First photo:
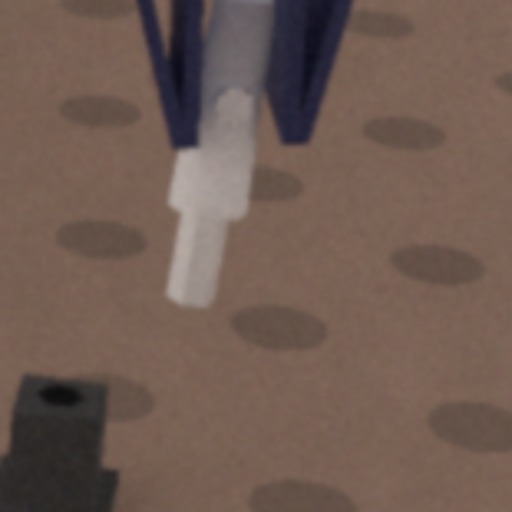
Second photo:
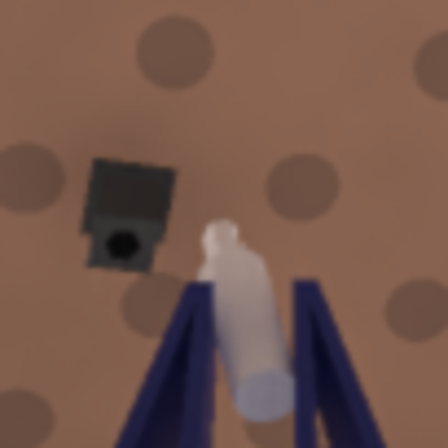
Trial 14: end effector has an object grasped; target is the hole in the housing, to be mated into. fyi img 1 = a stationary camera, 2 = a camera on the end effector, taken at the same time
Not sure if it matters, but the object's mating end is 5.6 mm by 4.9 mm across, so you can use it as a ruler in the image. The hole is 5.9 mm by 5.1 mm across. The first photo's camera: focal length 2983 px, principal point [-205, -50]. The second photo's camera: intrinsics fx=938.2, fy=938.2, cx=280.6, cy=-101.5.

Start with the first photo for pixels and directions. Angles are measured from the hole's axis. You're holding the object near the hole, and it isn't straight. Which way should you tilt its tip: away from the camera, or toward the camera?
away
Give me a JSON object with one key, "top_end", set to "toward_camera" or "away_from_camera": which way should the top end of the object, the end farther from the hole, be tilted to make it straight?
{"top_end": "toward_camera"}
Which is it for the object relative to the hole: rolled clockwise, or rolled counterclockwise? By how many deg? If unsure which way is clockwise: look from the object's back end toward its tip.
Can't tell exactly from this view: probably between 5.0° counterclockwise and 37.0° counterclockwise. A closer look or another angle would help.
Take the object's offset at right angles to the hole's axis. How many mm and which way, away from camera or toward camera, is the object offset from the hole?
8.8 mm away from the camera.
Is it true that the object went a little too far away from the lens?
Yes
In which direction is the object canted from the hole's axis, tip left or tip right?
Left
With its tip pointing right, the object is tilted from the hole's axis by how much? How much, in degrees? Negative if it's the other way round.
-5.0
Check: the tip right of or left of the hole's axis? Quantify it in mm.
14.0 mm right
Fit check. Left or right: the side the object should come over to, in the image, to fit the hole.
Left
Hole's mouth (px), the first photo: [60, 395]
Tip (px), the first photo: [189, 299]
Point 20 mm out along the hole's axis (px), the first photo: [73, 240]
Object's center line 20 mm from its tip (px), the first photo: [219, 139]
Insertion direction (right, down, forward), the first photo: [-0.04, 0.94, 0.34]
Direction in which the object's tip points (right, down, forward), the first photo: [-0.14, 0.96, 0.24]
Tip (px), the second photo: [221, 236]
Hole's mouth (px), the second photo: [123, 245]
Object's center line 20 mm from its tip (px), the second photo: [242, 308]
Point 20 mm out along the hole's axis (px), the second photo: [112, 328]
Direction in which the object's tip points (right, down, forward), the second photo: [-0.19, -0.11, 0.98]
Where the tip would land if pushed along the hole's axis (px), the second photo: [219, 201]
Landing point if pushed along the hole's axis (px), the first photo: [182, 373]
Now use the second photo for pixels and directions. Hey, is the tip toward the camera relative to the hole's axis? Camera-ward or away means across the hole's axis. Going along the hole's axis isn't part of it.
Yes
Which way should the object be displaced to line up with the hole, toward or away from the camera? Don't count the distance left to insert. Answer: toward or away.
away
